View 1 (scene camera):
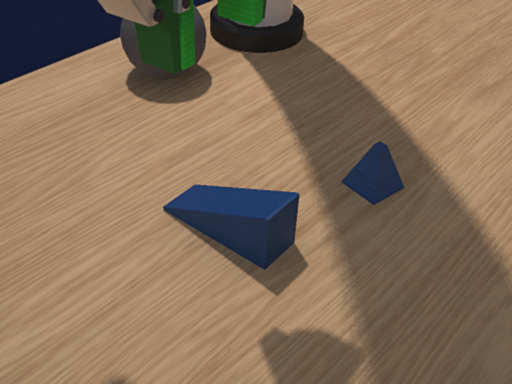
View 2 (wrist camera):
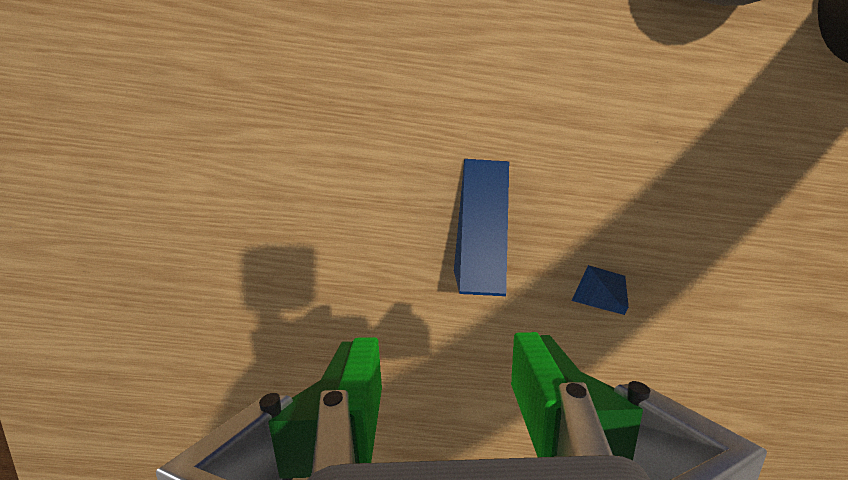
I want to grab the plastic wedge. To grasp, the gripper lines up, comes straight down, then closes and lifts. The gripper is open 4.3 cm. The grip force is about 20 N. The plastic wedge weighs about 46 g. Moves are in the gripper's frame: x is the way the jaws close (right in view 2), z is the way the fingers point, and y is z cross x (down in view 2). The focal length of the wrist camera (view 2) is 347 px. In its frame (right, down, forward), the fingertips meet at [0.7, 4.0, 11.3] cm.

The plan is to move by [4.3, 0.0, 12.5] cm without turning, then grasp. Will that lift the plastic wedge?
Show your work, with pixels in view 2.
Open fingertips: [464, 242] and [528, 240]
Their height above the table: 1.7 cm
Way in: a finger hits the plastic wedge at [460, 263].
Answer: No.
